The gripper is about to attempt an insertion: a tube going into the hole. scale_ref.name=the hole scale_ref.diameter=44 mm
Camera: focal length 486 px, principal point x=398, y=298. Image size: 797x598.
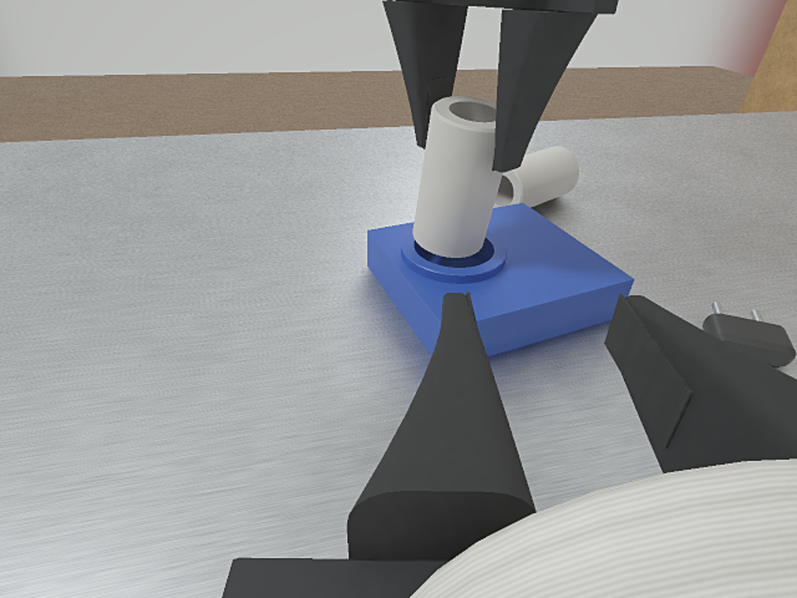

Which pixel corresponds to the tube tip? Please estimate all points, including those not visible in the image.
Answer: x=448, y=235
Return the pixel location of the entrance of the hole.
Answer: x=453, y=246
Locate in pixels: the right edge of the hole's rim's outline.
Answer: x=494, y=250
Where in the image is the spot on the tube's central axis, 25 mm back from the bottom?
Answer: x=456, y=195
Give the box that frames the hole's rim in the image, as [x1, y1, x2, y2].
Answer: [413, 227, 494, 267]
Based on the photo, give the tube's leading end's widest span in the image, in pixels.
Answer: 71 px
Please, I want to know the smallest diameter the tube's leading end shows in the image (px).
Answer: 40 px
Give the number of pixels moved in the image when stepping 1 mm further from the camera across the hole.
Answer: 0.9
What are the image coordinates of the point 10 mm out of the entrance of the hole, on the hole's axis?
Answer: x=455, y=229
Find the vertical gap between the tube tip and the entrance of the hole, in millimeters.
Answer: 4.6 mm
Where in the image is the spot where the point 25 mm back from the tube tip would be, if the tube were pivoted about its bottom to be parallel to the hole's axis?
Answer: x=452, y=192
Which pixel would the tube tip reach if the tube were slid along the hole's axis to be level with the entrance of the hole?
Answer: x=447, y=243
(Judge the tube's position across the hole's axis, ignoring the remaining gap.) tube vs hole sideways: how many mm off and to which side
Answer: 3.7 mm, left
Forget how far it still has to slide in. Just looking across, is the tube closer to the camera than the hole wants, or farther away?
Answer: farther away
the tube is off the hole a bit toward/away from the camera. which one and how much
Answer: away, 2.6 mm
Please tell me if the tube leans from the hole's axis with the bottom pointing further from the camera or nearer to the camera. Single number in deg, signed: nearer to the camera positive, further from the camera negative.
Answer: -5.5
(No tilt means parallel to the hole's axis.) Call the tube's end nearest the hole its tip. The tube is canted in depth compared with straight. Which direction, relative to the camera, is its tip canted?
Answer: Away from the camera
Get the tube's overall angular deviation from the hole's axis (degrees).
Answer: 7.6°
